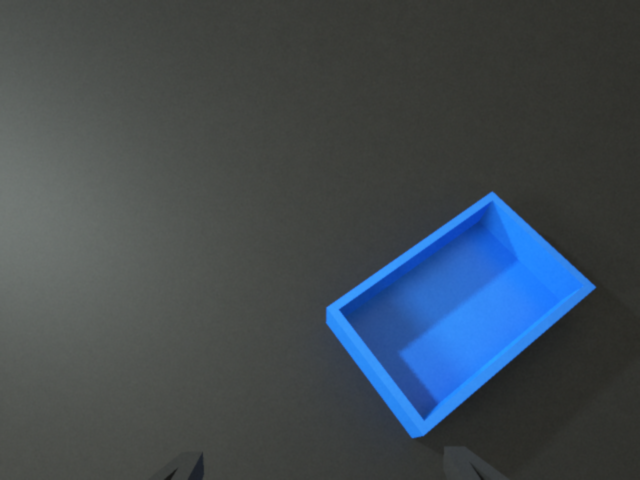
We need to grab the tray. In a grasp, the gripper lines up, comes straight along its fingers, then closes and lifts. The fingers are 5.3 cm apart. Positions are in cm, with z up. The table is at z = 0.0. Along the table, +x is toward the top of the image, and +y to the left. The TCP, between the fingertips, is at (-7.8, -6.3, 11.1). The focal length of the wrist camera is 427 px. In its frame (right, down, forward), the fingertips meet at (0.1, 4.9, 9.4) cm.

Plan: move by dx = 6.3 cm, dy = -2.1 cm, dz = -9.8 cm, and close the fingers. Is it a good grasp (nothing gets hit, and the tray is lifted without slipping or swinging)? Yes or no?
Yes

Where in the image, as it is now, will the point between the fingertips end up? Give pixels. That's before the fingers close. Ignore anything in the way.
(366, 314)

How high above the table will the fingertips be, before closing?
1.3 cm
